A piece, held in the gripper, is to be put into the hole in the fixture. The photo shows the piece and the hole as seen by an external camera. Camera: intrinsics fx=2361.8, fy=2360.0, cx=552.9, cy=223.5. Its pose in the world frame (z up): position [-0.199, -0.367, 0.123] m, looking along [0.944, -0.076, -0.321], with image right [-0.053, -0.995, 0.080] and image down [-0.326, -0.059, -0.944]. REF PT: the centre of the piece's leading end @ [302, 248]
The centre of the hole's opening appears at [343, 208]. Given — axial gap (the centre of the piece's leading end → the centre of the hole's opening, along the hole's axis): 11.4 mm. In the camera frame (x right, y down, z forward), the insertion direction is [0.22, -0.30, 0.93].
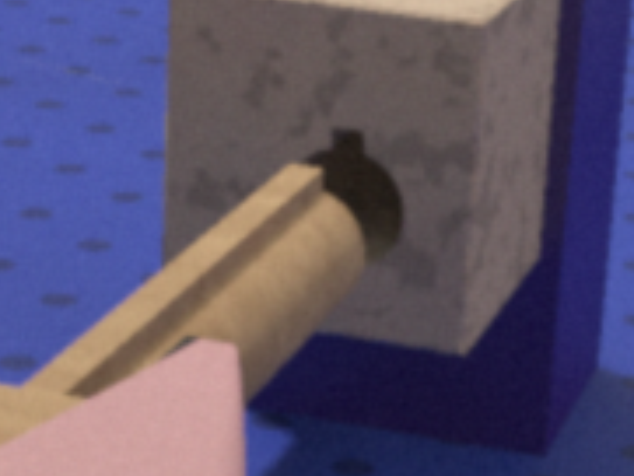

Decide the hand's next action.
It's lined up and straight, so slide it straight in.
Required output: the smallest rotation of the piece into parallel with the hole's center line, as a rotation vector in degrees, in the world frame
[0, 0, 0]
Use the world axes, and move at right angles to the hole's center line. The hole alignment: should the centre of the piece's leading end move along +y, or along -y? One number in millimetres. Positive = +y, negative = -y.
0.1
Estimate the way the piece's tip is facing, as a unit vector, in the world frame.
[0.96, -0.28, 0.00]
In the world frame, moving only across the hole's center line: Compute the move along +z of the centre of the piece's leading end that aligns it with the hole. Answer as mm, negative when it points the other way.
0.0
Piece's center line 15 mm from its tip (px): [239, 308]
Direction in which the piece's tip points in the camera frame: [0.22, -0.30, 0.93]
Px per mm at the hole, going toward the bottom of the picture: 10.9
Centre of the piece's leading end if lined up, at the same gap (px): [301, 248]
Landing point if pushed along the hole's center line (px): [344, 208]
